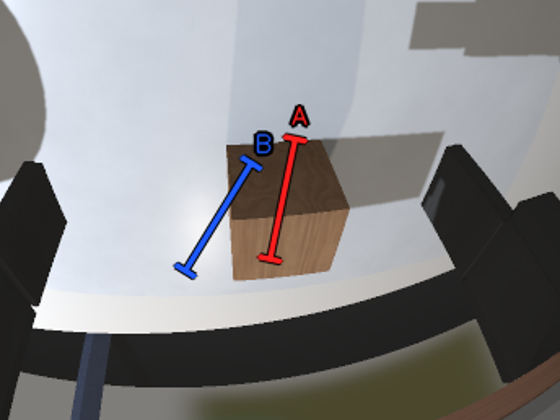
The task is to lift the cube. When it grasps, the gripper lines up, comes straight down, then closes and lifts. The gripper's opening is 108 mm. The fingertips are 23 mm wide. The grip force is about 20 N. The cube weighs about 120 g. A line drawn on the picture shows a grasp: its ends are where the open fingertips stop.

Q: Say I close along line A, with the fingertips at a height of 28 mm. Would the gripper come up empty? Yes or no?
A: No
